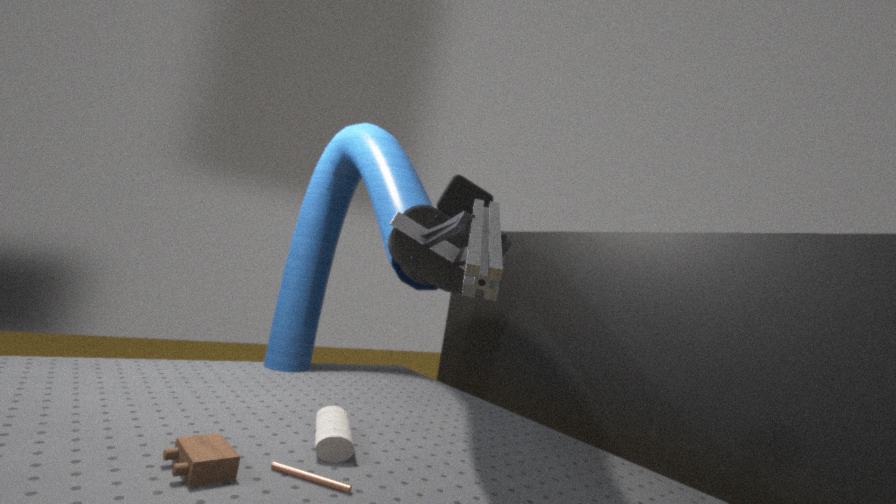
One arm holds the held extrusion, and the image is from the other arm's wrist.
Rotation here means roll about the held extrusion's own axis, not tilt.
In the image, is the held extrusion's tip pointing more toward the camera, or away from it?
toward
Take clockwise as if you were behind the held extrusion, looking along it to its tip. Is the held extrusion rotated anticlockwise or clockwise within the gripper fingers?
clockwise
